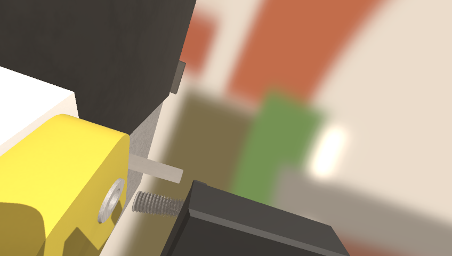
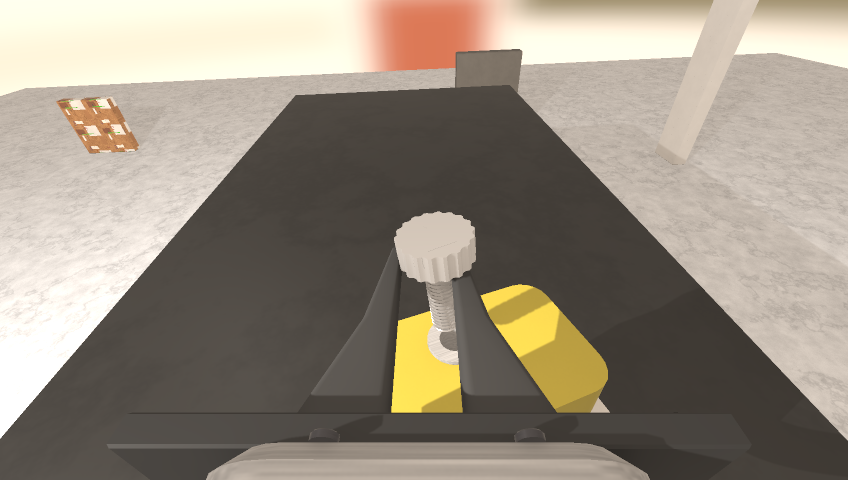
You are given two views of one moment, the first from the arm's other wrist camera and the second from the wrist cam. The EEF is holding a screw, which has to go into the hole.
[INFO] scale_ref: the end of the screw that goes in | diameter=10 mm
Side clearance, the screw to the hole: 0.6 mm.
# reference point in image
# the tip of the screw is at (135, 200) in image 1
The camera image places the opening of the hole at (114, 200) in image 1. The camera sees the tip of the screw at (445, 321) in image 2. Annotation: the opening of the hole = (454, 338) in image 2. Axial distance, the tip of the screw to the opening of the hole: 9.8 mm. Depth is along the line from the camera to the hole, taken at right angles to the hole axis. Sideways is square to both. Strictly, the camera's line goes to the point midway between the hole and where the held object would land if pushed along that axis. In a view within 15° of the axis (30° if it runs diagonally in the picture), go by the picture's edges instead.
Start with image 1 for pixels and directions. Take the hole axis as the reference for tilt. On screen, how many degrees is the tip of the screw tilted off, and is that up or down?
4.6°, down
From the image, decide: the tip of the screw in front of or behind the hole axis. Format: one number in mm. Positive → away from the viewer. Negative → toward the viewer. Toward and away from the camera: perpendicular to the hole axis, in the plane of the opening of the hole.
-2
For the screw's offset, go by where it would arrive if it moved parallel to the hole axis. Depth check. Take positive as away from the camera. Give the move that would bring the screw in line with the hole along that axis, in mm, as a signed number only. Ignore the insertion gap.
+2
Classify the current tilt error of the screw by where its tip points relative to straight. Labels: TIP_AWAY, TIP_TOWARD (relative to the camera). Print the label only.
TIP_AWAY
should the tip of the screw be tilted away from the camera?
no
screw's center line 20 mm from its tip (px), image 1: (176, 207)
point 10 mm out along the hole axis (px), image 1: (134, 205)
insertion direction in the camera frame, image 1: [-0.93, -0.34, -0.18]
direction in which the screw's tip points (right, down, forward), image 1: [-0.96, -0.25, -0.17]
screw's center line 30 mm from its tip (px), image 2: (437, 257)
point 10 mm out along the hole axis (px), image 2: (454, 320)
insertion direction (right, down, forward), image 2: [0.03, 0.79, 0.61]
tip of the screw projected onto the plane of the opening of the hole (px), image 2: (445, 338)
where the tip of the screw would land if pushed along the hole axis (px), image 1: (115, 195)
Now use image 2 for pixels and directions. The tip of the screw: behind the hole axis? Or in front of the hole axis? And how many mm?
0 mm
